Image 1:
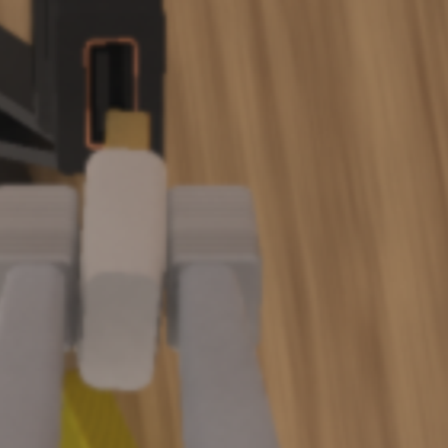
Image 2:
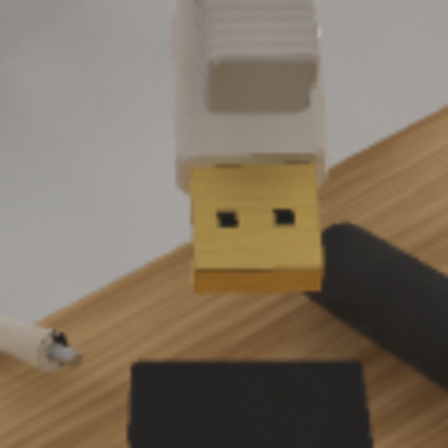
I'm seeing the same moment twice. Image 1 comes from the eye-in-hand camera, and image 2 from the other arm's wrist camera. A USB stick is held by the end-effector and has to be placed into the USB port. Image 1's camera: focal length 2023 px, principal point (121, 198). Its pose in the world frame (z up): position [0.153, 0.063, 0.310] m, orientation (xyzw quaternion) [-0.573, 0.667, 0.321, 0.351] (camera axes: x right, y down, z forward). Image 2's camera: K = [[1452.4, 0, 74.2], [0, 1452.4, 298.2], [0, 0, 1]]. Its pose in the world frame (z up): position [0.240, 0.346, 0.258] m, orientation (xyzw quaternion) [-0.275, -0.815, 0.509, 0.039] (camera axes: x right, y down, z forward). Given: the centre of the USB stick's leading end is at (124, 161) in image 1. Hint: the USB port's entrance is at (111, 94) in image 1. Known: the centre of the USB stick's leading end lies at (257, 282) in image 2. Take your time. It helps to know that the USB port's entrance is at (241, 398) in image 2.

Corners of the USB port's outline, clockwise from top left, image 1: (88, 42), (134, 41), (133, 144), (89, 146)
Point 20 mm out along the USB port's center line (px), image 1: (130, 169)
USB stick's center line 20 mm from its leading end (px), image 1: (121, 249)
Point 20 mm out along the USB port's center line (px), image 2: (227, 221)
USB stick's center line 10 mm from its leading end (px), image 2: (252, 192)
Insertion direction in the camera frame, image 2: [0.00, 0.81, -0.58]
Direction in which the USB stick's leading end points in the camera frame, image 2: [-0.01, 0.88, -0.48]
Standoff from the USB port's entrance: 12.8 mm
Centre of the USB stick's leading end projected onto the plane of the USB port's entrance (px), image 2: (268, 399)
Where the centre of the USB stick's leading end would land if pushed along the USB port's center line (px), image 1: (112, 113)
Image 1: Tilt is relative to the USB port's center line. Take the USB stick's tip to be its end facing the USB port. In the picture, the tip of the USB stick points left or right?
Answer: right
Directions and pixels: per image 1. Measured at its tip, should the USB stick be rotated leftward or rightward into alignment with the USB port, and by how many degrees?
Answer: Leftward, 7°
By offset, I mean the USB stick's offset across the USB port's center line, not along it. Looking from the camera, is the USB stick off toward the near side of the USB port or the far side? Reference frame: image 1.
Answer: Far side
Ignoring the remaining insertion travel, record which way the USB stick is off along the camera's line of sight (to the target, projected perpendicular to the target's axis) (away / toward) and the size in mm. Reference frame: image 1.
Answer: Away, 2.4 mm
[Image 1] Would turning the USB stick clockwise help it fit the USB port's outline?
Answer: No.
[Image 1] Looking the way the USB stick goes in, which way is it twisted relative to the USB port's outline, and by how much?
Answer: Clockwise, 4°
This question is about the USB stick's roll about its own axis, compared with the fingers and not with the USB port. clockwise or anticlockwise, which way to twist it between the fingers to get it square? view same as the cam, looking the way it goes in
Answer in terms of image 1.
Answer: anticlockwise
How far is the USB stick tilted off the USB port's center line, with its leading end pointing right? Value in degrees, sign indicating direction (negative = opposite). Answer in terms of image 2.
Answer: -2
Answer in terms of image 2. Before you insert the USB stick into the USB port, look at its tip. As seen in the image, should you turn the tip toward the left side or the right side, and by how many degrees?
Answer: The right side, 2 degrees
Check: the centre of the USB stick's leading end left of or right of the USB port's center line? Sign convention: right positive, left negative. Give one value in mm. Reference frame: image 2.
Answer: 2.4
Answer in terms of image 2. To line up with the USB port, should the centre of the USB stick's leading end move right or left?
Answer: Left
